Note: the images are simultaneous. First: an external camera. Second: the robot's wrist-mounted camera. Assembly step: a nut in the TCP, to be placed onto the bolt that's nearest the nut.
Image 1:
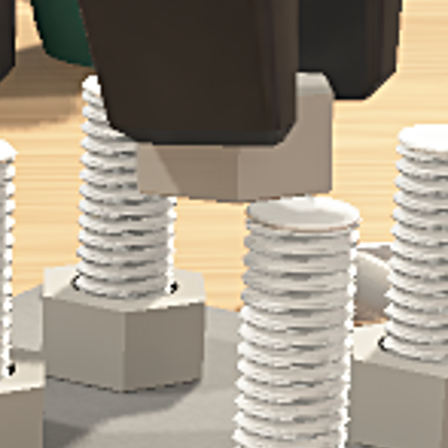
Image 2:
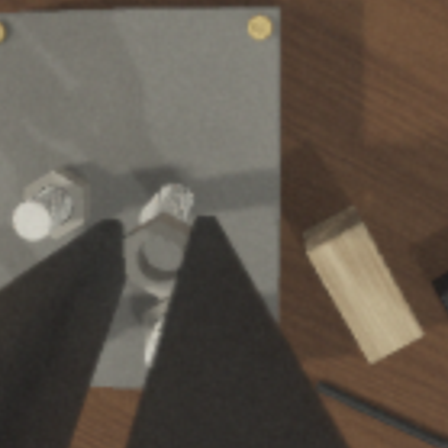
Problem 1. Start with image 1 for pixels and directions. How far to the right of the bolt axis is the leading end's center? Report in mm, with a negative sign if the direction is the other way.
-6.0
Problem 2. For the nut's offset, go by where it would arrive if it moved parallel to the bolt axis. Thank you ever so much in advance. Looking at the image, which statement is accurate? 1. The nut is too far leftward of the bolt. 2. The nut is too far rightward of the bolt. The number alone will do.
1
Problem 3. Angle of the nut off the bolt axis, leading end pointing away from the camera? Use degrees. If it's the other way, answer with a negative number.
-4
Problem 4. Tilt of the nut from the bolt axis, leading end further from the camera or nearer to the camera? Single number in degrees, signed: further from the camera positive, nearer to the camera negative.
-4
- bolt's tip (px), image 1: [303, 209]
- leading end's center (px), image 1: [232, 183]
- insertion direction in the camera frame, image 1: [-0.05, 0.95, 0.30]
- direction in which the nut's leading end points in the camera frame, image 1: [-0.01, 0.97, 0.23]
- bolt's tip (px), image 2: [160, 222]
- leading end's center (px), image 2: [166, 248]
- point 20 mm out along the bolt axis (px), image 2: [147, 241]
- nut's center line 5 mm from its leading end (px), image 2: [162, 255]
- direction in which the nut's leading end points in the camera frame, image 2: [0.04, -0.23, 0.97]
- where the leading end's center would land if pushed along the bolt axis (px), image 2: [166, 247]
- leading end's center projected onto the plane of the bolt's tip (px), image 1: [231, 201]
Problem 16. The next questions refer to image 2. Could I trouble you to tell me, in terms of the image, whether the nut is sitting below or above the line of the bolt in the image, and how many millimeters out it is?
Below, 6.0 mm
